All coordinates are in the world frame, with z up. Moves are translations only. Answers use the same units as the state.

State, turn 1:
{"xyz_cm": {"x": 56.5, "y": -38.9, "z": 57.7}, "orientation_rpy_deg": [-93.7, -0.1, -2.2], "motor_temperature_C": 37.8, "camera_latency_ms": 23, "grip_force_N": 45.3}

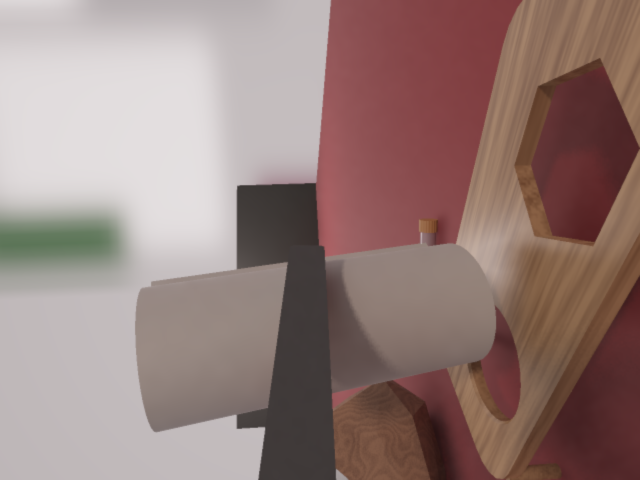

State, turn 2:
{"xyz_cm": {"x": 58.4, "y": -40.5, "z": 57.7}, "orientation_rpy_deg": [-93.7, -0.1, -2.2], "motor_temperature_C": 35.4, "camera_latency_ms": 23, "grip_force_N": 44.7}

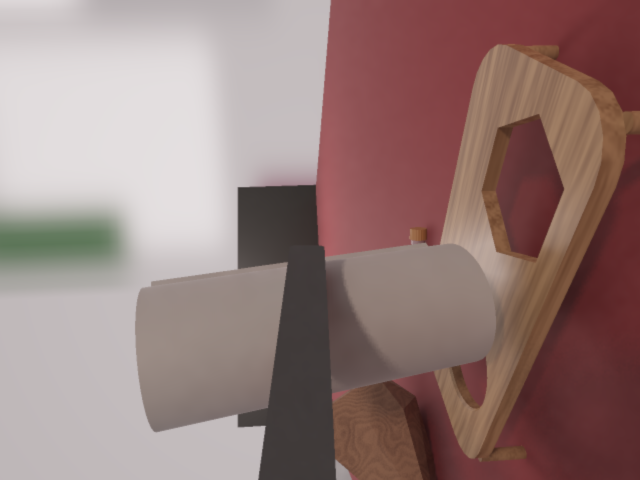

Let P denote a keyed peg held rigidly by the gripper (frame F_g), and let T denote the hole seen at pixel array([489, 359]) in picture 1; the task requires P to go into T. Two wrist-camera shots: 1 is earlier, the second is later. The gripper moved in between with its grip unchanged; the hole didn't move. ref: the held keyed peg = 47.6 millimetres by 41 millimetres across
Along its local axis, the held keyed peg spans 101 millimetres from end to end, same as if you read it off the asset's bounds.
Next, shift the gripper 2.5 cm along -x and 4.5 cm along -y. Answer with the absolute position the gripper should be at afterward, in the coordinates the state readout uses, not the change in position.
{"x": 55.9, "y": -45.0, "z": 57.7}

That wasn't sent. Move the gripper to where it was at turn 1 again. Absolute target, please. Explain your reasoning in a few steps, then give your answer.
Now at {"x": 58.4, "y": -40.5, "z": 57.7}
Move by {"x": -1.9, "y": 1.6, "z": 0.0}
x: 58.4 - 1.9 = 56.5
y: -40.5 + 1.6 = -38.9
z: 57.7 + 0.0 = 57.7
=> {"x": 56.5, "y": -38.9, "z": 57.7}

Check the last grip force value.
44.7 N
